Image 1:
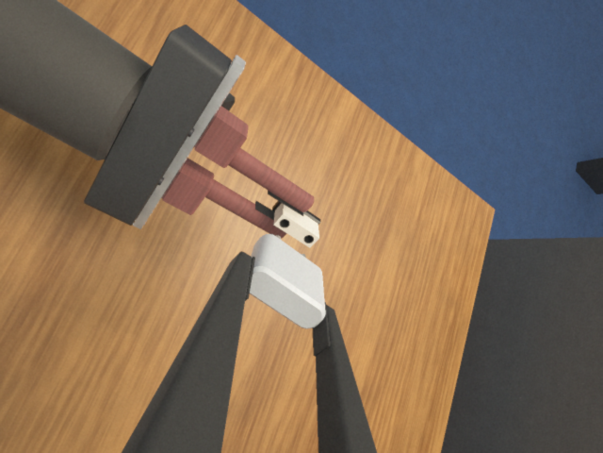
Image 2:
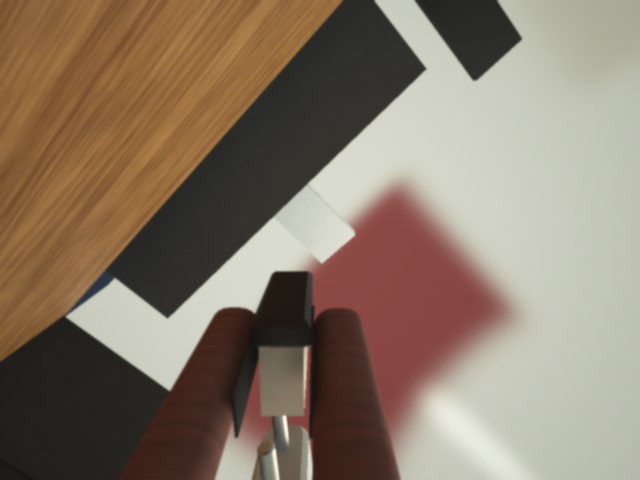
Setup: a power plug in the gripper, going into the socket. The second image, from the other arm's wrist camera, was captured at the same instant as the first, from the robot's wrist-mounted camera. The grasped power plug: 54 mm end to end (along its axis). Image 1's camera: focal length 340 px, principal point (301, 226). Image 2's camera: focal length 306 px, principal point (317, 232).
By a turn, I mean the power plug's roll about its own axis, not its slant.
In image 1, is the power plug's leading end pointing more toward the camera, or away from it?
away
